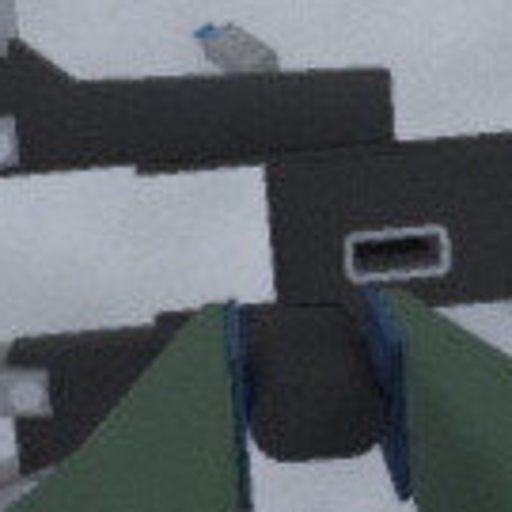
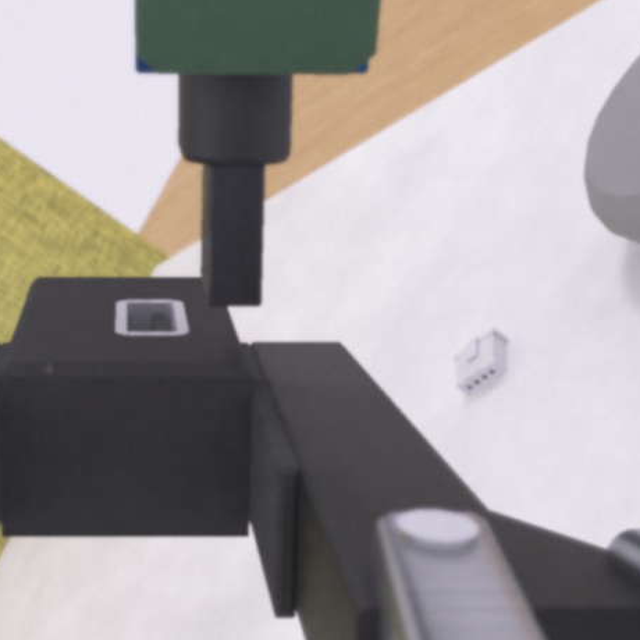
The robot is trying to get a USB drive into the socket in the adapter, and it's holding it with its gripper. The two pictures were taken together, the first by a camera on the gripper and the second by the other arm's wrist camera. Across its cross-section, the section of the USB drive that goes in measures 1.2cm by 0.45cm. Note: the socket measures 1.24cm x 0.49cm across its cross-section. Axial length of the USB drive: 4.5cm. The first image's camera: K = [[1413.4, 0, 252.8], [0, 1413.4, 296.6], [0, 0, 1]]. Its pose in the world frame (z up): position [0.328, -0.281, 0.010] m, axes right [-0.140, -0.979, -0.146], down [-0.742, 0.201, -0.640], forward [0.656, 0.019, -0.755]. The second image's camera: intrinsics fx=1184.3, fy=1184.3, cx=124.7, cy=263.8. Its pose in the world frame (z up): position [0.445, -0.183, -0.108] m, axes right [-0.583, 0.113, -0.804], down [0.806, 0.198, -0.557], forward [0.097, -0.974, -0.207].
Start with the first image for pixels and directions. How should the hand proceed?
Move the USB drive 14.0 mm right and 7.9 mm up in the image. Then push it straight in.
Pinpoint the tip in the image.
x=299, y=319
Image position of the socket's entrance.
x=397, y=254
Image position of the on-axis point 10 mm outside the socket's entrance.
x=406, y=268
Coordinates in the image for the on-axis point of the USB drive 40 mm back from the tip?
x=315, y=408
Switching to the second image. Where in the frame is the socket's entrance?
x=150, y=316
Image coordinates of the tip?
x=229, y=290
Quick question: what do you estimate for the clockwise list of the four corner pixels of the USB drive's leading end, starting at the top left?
x=200, y=275, x=248, y=275, x=262, y=307, x=208, y=307
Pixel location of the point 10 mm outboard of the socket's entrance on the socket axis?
x=151, y=219
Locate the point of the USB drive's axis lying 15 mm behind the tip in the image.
x=232, y=119
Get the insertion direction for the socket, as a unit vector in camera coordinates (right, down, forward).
[0.00, 0.98, 0.20]
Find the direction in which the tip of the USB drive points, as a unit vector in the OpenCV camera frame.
[0.00, 0.98, 0.21]
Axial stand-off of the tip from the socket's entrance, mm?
6.0 mm
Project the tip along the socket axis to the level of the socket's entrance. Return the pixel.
x=228, y=356
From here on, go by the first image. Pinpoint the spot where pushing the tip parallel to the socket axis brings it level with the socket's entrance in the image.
x=296, y=309
